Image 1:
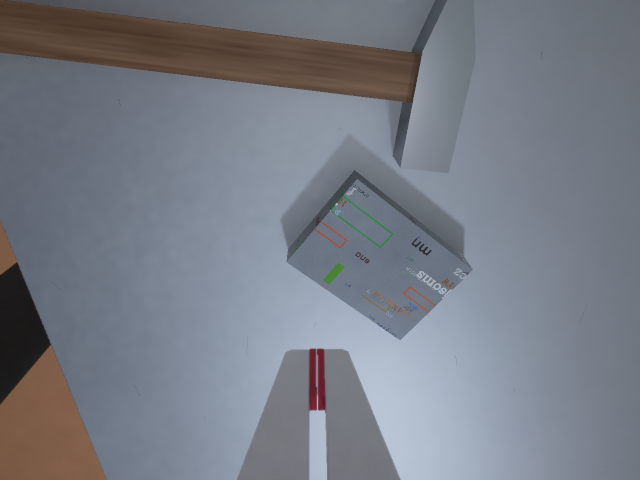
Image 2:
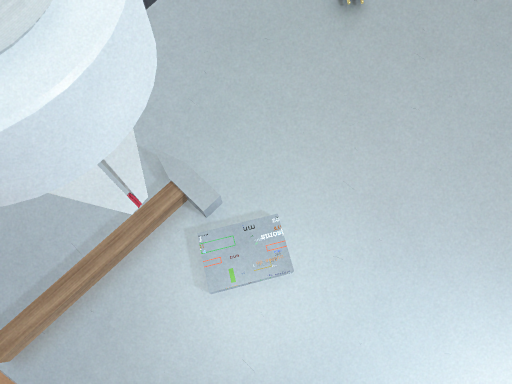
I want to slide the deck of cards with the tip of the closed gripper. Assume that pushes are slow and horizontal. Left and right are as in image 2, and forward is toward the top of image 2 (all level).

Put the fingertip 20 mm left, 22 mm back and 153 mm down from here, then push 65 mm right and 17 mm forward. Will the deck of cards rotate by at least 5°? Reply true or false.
false
